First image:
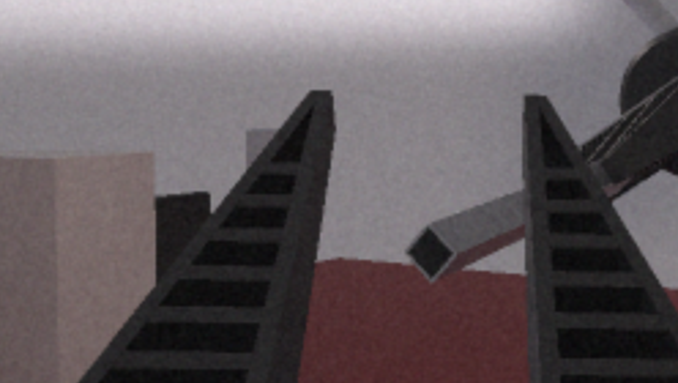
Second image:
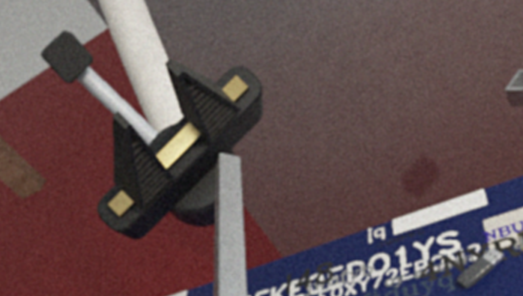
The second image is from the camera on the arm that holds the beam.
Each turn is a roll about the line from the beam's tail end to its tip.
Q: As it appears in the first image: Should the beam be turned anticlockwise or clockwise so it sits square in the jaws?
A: Clockwise
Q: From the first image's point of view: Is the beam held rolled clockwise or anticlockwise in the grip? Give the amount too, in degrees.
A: Anticlockwise, 13°
